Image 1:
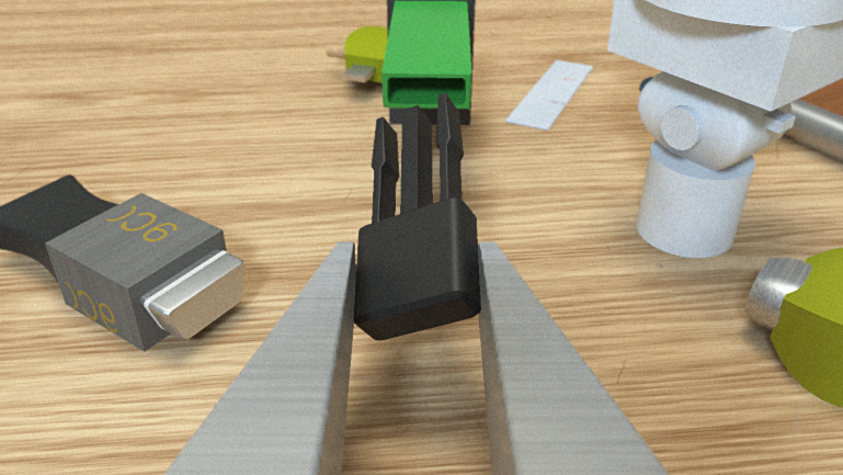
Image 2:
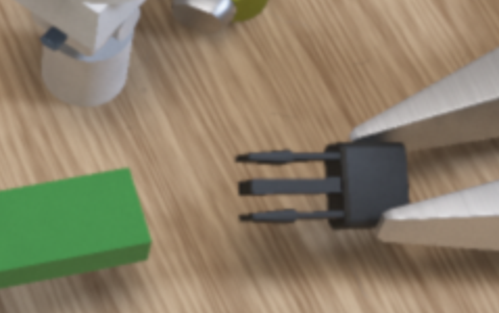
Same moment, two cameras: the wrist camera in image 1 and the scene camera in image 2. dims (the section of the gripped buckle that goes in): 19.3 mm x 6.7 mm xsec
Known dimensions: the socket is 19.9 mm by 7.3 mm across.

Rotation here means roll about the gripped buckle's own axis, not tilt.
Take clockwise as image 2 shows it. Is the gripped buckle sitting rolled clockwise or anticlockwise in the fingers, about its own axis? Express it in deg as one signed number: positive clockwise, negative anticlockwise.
28
